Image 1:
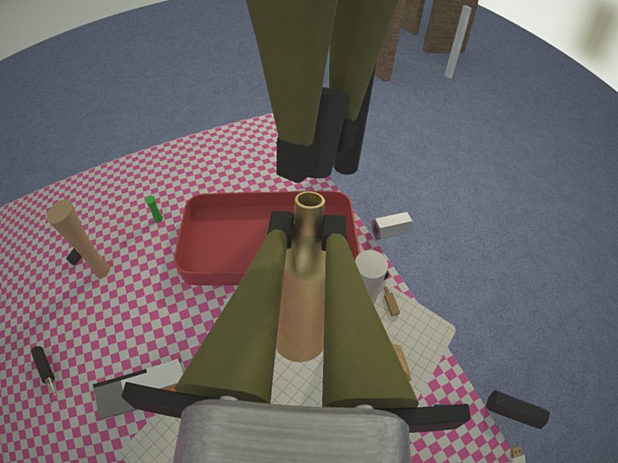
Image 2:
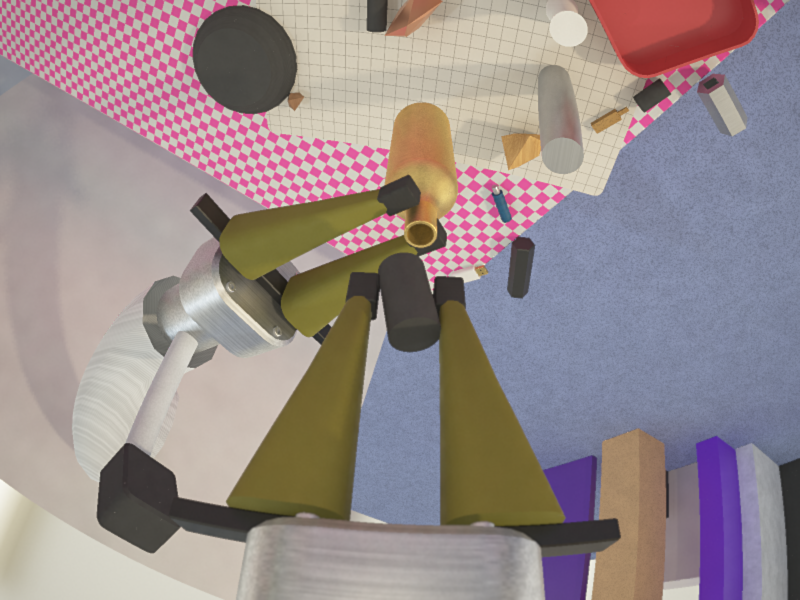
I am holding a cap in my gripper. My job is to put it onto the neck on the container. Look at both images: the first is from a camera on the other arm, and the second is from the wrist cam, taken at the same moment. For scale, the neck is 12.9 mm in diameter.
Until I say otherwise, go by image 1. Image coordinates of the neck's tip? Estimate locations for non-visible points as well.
(309, 199)

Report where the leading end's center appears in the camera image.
(309, 169)

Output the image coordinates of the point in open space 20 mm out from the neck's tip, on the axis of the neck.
(313, 158)

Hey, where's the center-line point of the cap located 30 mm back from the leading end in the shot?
(325, 92)

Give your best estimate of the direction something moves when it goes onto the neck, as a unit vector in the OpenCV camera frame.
[-0.07, 0.77, 0.64]

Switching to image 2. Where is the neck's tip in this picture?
(420, 234)

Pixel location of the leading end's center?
(401, 270)

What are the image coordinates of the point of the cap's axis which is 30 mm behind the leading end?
(414, 333)

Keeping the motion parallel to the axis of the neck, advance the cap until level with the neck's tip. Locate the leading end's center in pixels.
(403, 239)

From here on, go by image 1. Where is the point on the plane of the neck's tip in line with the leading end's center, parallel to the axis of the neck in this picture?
(306, 208)

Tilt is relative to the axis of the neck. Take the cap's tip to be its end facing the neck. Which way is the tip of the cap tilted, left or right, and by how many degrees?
Left, 7 degrees

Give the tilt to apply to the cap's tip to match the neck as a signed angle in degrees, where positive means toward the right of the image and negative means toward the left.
+7°

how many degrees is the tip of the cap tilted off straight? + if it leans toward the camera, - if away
+8°

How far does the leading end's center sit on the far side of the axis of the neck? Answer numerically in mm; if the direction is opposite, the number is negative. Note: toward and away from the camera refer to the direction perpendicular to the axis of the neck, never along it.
-7.0

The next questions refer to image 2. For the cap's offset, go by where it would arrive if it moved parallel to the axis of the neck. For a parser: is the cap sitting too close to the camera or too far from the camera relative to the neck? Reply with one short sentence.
It is too far from the camera.

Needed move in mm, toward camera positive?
2.6 mm

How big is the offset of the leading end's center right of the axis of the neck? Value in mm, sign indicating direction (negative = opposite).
-6.6
